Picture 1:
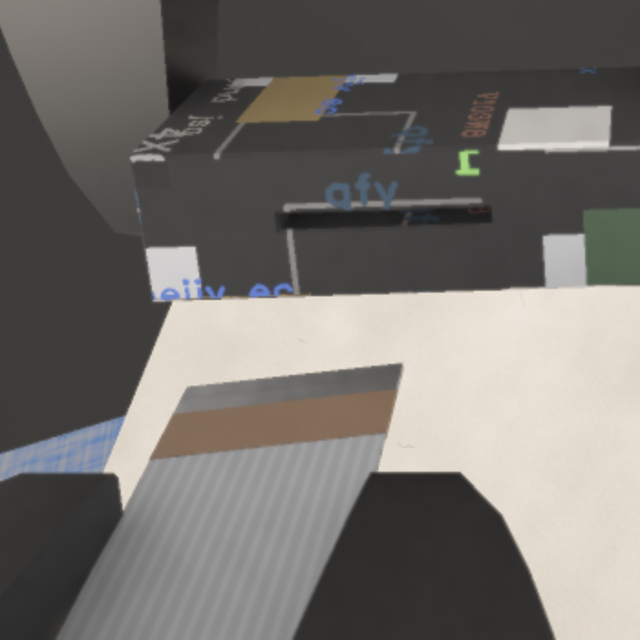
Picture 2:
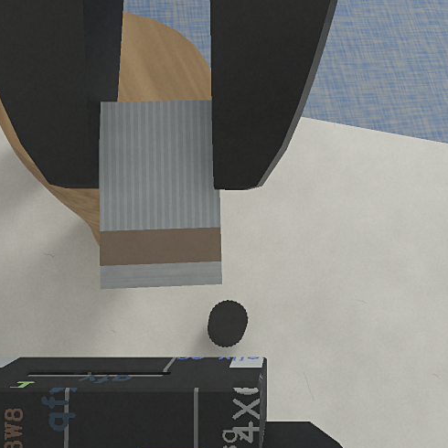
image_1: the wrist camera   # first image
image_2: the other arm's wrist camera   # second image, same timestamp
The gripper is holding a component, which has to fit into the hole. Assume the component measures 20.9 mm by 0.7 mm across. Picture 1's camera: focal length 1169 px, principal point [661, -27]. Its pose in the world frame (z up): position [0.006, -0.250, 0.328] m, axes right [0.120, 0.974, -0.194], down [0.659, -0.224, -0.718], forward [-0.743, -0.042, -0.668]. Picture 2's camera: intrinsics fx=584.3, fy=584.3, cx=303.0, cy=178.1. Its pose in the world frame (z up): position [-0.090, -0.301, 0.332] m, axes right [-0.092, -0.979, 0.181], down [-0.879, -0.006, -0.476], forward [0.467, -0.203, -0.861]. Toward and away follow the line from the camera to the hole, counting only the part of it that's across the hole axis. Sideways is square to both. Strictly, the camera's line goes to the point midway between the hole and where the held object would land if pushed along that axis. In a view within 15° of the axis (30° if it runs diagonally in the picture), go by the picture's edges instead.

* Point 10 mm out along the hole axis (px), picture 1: [363, 267]
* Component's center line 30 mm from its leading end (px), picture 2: [158, 116]
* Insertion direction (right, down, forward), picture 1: [-0.02, -0.26, 0.96]
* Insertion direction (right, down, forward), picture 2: [0.00, 1.00, -0.03]
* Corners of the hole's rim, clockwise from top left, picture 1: [277, 214], [491, 207], [492, 224], [279, 231]
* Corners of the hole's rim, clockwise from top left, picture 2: [24, 374], [30, 370], [171, 370], [168, 374]
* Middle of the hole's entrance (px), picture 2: [98, 372]
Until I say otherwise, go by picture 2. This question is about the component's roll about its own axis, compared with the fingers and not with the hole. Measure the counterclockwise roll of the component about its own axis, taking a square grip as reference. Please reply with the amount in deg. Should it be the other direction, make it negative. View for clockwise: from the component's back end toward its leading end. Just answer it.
6
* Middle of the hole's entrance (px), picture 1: [385, 219]
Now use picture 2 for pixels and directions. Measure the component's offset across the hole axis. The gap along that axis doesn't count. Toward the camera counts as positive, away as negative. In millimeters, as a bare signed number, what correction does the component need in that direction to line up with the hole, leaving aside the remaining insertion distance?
8.3
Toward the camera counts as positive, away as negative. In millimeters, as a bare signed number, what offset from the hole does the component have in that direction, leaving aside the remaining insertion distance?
-8.3
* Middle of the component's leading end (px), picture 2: [161, 286]
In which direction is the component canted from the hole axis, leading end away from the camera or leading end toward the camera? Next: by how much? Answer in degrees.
Toward, 3°
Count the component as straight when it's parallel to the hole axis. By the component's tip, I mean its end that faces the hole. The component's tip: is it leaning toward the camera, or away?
toward
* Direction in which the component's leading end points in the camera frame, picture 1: [-0.05, -0.30, 0.95]
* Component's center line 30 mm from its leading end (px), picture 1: [194, 638]
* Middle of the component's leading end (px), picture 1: [295, 377]
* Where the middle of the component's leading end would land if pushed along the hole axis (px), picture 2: [161, 353]
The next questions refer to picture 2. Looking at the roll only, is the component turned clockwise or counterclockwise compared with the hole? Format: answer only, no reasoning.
Counterclockwise
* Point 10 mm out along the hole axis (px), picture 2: [99, 307]
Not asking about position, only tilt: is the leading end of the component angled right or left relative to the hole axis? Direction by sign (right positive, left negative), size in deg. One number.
1
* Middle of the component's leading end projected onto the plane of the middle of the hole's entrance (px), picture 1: [326, 312]
